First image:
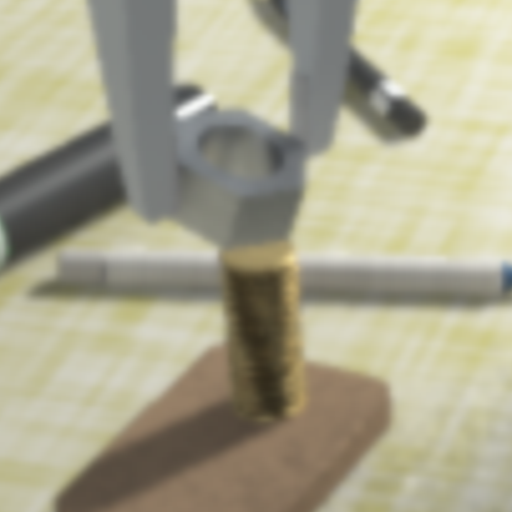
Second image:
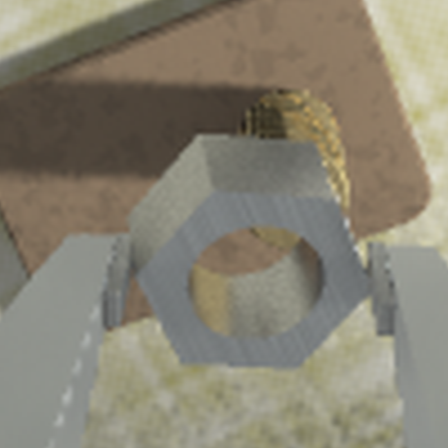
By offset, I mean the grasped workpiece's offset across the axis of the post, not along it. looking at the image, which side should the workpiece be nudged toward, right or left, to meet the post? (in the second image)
right
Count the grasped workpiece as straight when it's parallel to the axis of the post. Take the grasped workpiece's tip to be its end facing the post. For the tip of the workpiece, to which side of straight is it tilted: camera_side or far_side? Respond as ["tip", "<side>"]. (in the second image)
["tip", "camera_side"]
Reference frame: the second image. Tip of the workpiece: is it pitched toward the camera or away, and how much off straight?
Toward, 17°
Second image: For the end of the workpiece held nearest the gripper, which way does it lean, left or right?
right
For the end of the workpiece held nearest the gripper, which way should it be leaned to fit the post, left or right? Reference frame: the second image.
left
